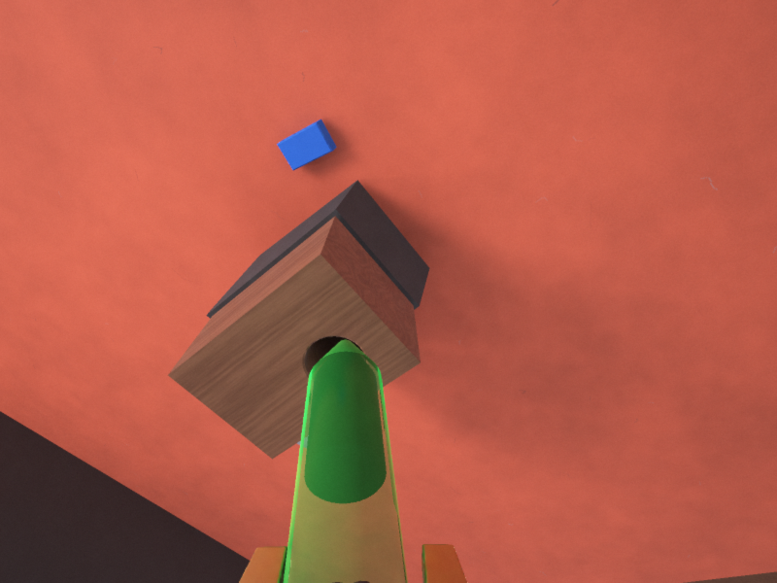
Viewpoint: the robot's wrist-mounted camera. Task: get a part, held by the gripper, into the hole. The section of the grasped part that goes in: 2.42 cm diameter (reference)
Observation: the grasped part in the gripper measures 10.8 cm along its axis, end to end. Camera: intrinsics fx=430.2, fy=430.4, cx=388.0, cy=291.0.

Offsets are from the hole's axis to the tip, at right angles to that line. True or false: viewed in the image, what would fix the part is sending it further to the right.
False
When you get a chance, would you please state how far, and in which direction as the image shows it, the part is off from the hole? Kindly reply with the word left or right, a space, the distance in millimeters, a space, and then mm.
right 2.7 mm
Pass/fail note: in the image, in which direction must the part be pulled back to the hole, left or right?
Left
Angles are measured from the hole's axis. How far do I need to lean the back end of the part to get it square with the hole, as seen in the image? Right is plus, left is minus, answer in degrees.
-5°
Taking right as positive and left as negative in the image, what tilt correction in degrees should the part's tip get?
5°
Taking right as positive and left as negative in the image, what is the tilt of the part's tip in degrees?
-5°
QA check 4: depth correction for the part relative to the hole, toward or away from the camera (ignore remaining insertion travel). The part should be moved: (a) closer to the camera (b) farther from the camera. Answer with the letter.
b
